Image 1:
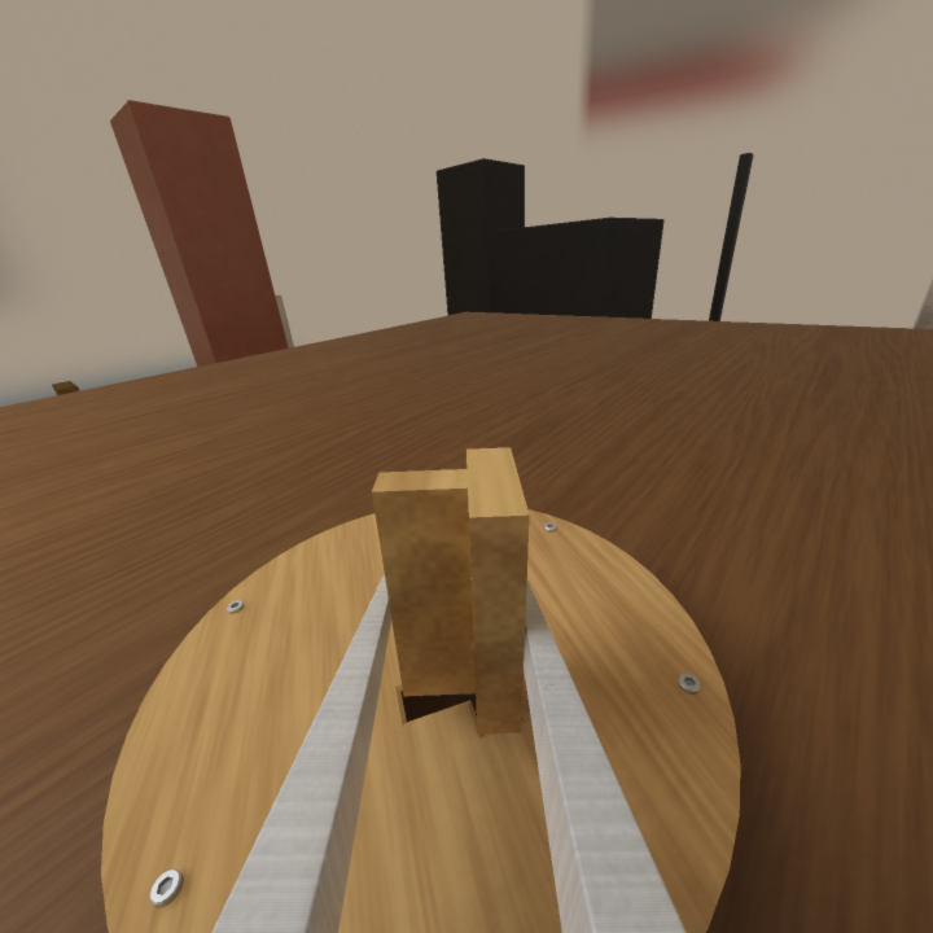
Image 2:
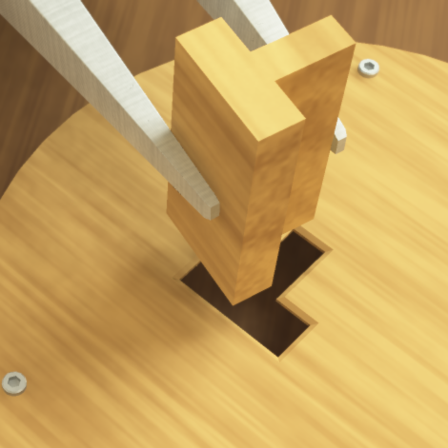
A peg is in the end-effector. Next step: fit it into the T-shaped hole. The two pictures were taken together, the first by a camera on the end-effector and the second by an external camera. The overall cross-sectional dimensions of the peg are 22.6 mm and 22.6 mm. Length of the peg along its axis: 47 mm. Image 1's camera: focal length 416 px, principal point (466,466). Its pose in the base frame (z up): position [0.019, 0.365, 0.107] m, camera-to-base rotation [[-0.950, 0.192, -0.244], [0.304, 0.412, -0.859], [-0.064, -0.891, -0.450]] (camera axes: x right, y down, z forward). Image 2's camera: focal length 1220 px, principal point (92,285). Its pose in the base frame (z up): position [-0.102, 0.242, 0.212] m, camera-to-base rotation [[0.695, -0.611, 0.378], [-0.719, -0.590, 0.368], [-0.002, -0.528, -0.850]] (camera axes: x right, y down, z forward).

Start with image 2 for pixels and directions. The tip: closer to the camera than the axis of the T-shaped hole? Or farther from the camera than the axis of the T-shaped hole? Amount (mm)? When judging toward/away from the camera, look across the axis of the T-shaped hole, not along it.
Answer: farther, 2.5 mm
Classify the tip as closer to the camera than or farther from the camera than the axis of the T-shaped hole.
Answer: farther
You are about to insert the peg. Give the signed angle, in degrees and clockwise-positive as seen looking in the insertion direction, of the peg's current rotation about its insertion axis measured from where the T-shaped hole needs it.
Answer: +17°
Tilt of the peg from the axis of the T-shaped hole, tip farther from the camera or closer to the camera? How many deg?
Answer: farther, 2°
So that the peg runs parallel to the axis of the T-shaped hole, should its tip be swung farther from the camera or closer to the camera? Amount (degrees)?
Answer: closer, 2°
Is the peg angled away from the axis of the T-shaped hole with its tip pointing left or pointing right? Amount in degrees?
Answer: right, 1°
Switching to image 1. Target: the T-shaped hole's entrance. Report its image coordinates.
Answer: (454,686)
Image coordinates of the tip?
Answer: (459,679)
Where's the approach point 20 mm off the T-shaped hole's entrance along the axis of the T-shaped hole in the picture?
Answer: (447,624)
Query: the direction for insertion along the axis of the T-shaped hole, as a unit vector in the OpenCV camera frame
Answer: [0.06, 0.89, 0.45]
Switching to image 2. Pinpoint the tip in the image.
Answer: (251,232)
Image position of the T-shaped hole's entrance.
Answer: (269,276)
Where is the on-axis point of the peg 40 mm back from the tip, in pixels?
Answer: (275,90)
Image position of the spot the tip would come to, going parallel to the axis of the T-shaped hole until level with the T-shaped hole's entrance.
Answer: (246,260)
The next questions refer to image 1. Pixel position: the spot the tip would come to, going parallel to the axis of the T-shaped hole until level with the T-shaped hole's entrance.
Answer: (462,708)
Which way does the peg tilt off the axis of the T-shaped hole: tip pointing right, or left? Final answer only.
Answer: left
